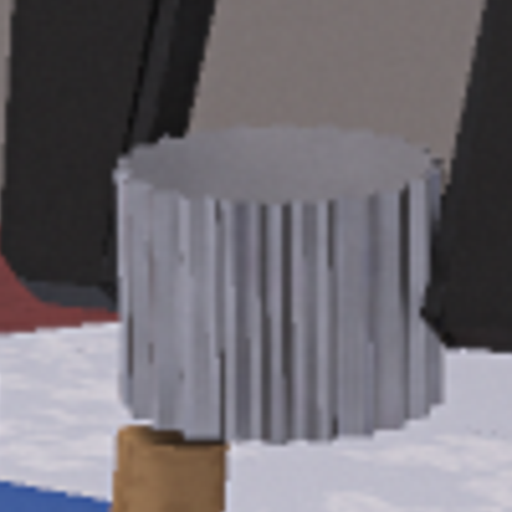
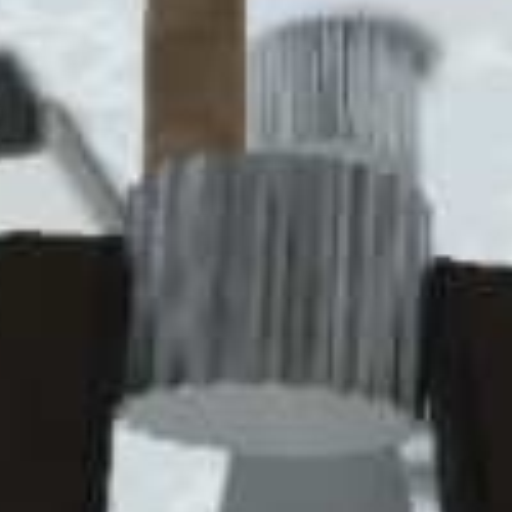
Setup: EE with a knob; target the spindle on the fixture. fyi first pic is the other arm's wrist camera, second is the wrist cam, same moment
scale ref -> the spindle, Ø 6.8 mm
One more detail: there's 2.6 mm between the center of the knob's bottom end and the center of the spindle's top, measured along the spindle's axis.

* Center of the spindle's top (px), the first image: x=173, y=435
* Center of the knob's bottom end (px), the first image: x=282, y=397
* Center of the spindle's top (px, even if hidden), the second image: x=193, y=190
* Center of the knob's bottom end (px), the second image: x=281, y=203
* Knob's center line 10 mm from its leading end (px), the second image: x=273, y=353
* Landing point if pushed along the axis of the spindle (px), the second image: x=280, y=166
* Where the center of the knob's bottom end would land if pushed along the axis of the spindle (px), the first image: x=278, y=439
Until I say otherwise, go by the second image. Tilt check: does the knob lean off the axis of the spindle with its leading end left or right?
Right
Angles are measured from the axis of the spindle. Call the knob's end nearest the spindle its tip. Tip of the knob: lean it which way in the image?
Left
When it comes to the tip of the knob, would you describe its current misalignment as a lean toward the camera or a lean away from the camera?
Toward
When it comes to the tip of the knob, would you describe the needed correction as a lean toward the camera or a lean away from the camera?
Away
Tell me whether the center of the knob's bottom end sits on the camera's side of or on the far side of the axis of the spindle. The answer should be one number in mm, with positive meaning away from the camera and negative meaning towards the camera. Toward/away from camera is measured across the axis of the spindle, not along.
-3.4
